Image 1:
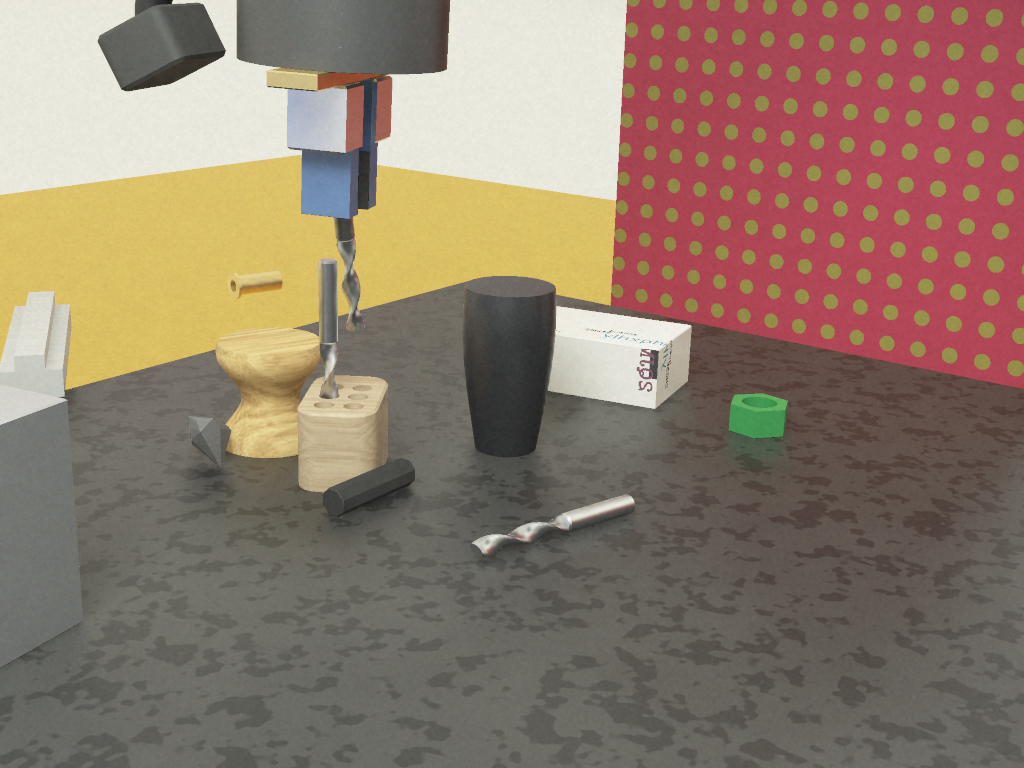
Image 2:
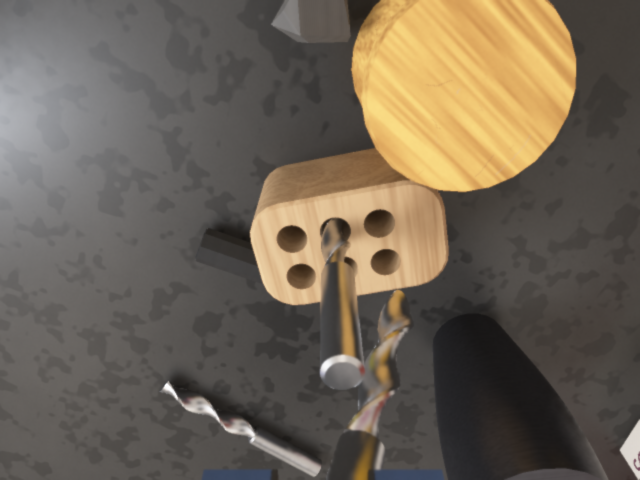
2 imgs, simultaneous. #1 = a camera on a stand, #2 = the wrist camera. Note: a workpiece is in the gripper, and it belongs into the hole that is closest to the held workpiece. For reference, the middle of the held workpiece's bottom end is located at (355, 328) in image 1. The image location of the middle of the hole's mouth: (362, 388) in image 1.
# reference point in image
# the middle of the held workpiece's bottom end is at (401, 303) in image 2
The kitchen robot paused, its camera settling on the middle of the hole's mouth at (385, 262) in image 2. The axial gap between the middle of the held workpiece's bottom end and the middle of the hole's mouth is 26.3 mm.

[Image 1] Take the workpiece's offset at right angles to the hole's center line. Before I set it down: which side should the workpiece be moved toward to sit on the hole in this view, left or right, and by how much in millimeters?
Right, 2.9 millimeters
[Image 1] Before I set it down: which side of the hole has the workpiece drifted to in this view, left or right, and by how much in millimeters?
Left, 2.9 millimeters
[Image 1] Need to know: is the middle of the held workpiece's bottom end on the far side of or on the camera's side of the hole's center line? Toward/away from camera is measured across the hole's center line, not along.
Far side
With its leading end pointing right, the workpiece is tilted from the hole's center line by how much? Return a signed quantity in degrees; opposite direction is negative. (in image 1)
5.1
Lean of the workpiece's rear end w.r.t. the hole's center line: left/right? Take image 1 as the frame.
Left
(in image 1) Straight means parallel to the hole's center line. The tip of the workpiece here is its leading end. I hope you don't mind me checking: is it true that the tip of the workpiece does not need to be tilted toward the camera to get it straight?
No
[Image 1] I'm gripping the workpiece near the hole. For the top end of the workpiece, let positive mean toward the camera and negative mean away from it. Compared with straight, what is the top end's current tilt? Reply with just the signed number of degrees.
15.4
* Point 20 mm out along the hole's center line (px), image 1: (362, 343)
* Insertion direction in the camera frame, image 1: [-0.03, 0.95, 0.30]
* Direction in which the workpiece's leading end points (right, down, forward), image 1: [0.03, 0.83, 0.55]
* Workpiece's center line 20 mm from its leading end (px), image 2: (386, 357)
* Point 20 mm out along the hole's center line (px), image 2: (394, 300)
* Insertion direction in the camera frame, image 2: [0.00, -0.45, 0.89]
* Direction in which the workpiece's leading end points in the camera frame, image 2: [0.28, -0.44, 0.85]
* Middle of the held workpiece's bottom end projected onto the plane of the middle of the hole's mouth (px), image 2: (388, 252)
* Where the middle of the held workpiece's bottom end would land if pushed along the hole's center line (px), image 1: (355, 387)
